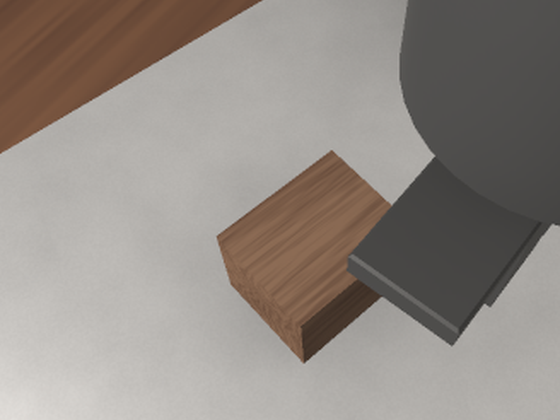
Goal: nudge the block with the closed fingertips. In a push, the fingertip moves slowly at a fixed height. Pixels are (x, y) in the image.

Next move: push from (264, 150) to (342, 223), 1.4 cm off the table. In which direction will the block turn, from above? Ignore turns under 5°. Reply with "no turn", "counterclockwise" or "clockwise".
clockwise
